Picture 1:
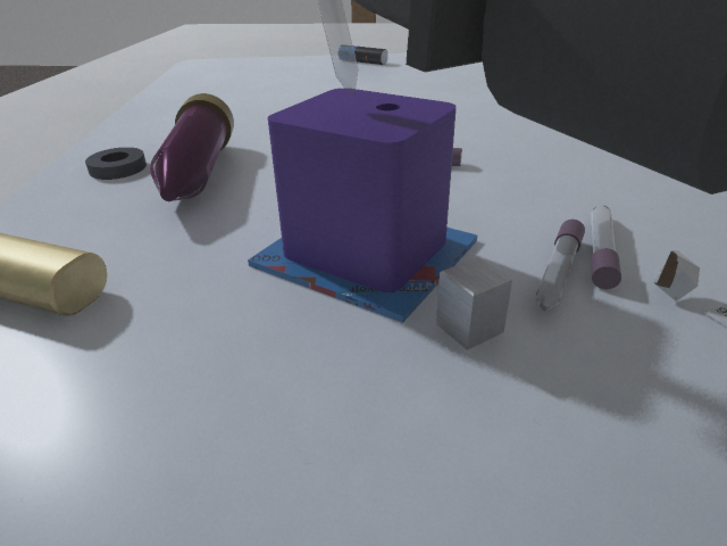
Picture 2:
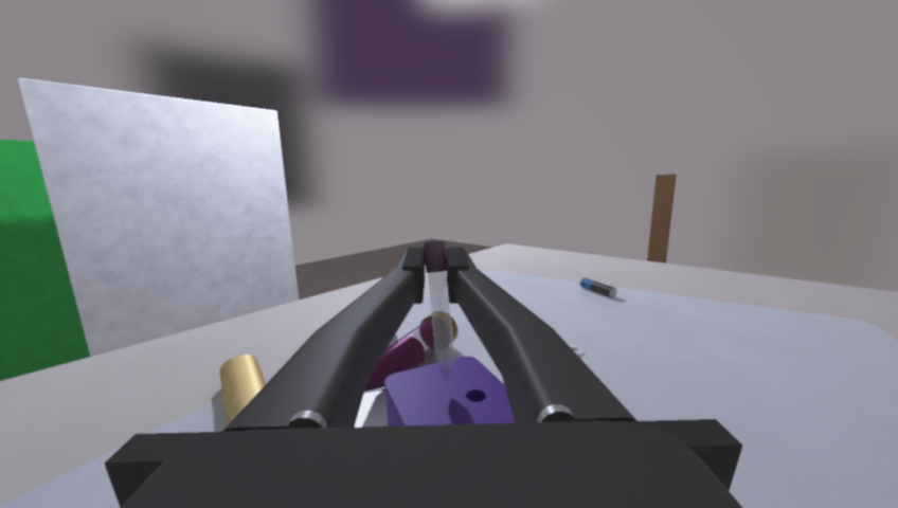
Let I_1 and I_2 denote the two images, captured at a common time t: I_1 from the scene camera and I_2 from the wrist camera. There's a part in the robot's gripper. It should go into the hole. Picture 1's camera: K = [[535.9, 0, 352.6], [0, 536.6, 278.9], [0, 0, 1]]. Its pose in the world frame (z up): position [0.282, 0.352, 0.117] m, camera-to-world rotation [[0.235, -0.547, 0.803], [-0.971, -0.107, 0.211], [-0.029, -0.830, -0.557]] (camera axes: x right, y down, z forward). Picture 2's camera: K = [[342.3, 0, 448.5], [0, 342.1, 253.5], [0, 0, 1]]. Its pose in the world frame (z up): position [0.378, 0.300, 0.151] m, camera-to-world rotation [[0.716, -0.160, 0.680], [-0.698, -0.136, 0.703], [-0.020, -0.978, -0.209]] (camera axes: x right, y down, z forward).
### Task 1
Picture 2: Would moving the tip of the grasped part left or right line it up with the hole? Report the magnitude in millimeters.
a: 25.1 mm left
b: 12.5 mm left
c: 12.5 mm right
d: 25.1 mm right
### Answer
c
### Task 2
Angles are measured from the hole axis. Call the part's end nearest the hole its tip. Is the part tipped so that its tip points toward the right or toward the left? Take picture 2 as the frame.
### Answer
Its tip points toward the right.
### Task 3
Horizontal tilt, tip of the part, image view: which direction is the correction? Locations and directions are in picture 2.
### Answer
Left
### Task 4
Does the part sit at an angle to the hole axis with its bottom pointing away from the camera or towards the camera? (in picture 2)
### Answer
Towards
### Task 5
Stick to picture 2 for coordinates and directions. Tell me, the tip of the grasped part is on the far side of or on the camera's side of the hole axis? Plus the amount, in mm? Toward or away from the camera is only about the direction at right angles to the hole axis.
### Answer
Far side, 4.4 mm
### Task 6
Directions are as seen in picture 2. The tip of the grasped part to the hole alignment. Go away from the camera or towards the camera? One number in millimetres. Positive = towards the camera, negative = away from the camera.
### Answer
4.4
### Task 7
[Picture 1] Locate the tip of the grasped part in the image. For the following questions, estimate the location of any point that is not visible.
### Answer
(352, 94)
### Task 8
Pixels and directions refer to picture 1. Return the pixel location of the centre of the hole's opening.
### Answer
(388, 107)
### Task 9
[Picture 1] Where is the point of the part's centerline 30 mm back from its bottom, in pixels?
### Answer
(330, 3)
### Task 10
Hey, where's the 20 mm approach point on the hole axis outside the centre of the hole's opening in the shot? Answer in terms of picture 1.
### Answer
(388, 48)
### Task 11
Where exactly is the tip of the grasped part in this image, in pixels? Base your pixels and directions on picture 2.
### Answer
(447, 378)
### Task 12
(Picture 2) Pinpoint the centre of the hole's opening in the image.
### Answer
(475, 395)
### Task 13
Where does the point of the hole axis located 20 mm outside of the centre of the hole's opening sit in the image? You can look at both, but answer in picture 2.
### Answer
(475, 353)
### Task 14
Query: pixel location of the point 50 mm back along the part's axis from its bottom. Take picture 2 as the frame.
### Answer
(436, 266)
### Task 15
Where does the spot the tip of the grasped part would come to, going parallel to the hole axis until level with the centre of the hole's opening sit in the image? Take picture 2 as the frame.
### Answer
(447, 389)
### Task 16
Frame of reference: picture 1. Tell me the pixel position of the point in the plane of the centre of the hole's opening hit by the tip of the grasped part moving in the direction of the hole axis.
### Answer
(352, 110)
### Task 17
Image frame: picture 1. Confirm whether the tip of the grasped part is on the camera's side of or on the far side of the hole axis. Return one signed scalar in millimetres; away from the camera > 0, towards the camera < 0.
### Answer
-2.9
